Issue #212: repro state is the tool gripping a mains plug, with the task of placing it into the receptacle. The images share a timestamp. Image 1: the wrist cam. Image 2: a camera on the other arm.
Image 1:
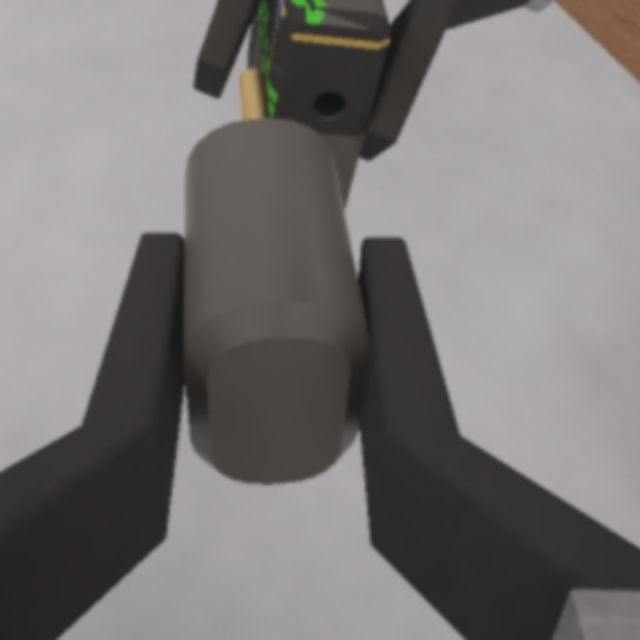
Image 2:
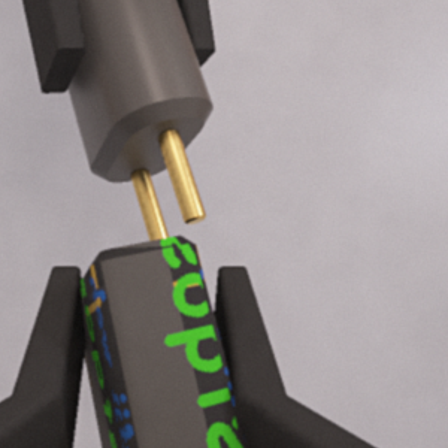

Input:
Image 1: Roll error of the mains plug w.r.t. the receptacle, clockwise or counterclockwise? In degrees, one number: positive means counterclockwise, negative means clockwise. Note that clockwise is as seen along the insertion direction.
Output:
8

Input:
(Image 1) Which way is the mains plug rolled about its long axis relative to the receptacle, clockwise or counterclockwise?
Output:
counterclockwise

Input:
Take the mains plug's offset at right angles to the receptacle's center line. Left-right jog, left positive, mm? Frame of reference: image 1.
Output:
-11.2 mm

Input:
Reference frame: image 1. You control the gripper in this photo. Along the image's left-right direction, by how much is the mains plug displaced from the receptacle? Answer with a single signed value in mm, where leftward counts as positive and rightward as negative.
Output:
+11.2 mm

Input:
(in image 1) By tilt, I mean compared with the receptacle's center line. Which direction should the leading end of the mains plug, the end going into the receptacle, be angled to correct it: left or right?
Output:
right

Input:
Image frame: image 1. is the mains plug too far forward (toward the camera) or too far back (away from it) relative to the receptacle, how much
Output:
too far forward, 8.8 mm

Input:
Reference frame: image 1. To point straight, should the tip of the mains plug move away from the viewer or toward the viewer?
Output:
away

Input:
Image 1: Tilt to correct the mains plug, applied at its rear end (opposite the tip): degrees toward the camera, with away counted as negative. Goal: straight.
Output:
4°
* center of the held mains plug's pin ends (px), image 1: [252, 123]
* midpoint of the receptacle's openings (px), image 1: [319, 149]
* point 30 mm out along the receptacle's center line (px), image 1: [334, 275]
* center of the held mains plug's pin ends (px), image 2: [178, 236]
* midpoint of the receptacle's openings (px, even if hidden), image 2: [114, 267]
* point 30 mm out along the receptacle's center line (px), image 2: [85, 131]
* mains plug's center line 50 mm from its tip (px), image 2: [112, 25]
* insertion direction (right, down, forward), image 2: [0.22, 0.95, -0.23]
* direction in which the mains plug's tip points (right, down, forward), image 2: [0.28, 0.92, -0.27]
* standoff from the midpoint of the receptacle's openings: 2.8 mm
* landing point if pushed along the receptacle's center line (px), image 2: [181, 249]
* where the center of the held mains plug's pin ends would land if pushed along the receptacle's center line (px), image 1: [252, 113]

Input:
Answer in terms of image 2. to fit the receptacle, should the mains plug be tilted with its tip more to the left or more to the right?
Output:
left

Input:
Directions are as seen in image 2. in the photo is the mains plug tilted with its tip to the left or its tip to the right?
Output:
right
